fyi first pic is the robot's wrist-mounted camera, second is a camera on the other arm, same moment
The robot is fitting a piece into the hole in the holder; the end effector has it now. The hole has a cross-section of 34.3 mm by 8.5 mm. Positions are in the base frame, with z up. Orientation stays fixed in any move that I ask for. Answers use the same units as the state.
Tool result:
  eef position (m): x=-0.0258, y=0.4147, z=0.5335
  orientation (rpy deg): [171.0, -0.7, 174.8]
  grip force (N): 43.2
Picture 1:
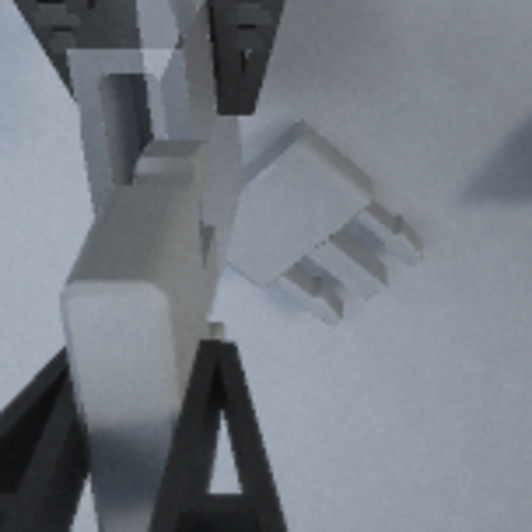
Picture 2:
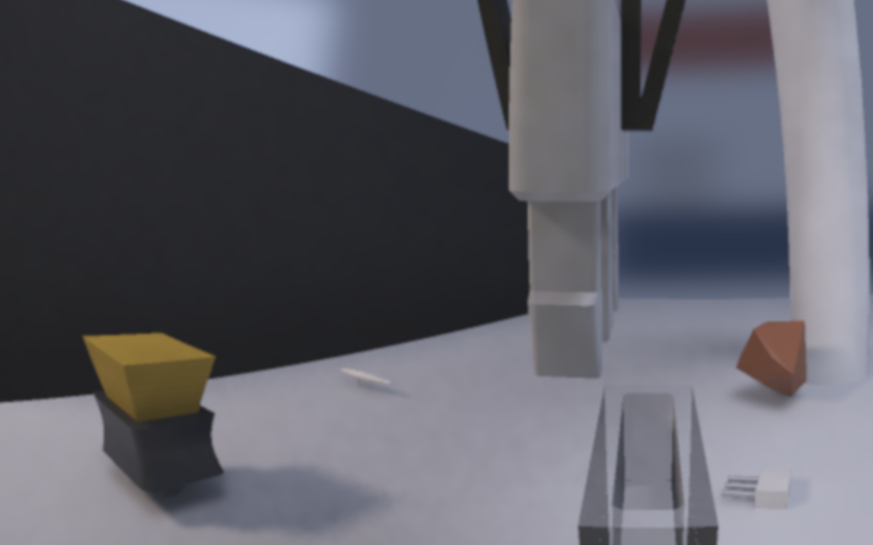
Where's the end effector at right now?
x=-0.0258, y=0.4147, z=0.5335
